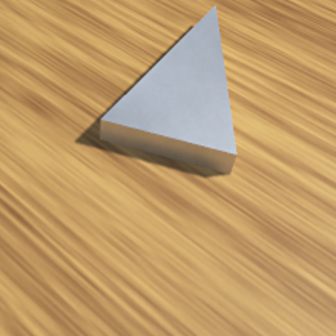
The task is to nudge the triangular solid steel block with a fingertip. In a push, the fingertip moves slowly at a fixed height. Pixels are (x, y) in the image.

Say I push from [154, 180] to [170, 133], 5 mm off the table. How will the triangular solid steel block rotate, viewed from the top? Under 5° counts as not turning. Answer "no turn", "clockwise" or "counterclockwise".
no turn
